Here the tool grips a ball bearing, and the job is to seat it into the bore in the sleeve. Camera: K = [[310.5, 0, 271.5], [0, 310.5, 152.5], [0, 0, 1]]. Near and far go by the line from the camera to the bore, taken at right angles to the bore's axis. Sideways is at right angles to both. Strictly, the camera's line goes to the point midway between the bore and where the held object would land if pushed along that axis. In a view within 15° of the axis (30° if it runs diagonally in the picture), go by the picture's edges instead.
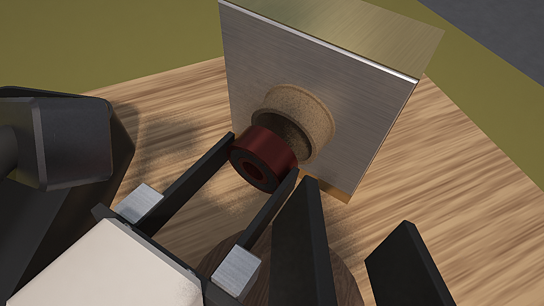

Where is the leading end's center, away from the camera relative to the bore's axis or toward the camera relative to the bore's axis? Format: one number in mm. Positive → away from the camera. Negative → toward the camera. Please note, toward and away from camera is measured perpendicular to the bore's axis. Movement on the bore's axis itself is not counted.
+2.5

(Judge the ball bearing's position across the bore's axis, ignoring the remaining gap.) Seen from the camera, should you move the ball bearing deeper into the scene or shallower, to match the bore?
Shallower

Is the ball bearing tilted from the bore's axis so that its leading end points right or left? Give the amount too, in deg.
Right, 3°

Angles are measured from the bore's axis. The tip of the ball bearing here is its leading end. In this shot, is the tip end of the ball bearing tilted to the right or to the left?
It's tilted to the right.

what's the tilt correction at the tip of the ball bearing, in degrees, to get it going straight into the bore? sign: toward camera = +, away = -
-2°

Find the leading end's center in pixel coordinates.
[270, 150]

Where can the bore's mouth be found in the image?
[282, 138]

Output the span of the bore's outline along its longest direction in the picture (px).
66 px

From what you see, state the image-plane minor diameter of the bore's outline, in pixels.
35 px

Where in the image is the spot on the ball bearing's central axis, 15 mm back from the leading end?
[256, 167]

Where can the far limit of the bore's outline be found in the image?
[272, 150]

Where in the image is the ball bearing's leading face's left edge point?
[245, 129]

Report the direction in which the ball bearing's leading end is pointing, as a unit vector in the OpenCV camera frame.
[0.58, -0.68, 0.45]

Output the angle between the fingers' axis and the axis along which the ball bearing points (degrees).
11°

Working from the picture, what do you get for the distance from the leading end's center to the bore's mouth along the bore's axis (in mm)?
11.4 mm

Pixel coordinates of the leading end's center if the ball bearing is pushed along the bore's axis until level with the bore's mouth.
[279, 138]
